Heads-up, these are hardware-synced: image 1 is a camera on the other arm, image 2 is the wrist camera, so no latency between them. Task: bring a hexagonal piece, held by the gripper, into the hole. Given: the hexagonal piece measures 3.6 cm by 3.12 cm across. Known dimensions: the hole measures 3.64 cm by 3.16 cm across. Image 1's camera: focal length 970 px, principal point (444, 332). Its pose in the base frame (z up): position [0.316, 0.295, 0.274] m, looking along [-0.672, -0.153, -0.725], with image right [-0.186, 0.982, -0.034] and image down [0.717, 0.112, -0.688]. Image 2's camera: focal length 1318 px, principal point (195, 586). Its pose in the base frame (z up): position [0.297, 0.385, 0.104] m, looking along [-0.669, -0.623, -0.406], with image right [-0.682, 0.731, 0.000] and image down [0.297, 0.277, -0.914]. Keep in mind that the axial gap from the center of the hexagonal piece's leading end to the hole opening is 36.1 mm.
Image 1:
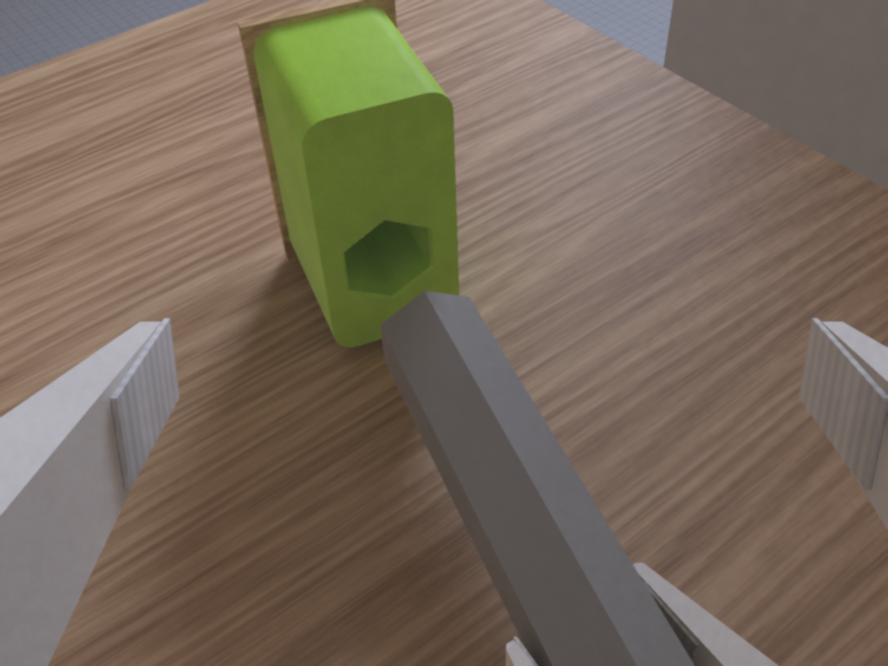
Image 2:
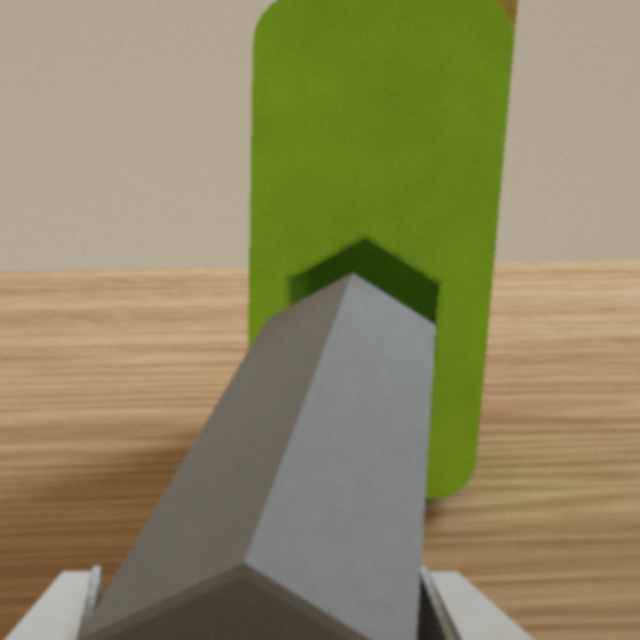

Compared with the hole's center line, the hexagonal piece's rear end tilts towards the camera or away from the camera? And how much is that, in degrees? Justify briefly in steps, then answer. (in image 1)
Tip at (425, 327)
50 mm back along its center line: (486, 437)
If it were straight, that would be at (486, 437)
The difference has a component of 0.2 px away from the camera
At about 1.86 px/mm, that's 0.2 / 1.86 = 0.1 mm
Its rear end leans asin(0.1 / 50) = 0° that way
So: 0°

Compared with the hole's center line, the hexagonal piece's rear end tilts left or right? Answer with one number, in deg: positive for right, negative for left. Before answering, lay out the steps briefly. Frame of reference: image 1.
Tip at (425, 327)
50 mm back along its center line: (486, 437)
If it were straight, that would be at (486, 437)
The difference has a component of 0.1 px left
At about 3.33 px/mm, that's 0.1 / 3.33 = 0.0 mm
Its rear end leans asin(0.0 / 50) = 0° that way
So: 0
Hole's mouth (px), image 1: (389, 261)
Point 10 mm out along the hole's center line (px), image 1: (399, 278)
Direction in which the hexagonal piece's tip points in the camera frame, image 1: [-0.37, -0.67, 0.65]
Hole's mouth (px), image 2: (361, 325)
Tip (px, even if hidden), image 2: (348, 368)
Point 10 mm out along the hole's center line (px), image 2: (358, 336)
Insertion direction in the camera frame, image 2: [0.18, -0.40, 0.90]
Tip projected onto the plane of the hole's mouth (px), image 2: (360, 326)
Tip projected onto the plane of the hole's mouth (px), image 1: (389, 261)
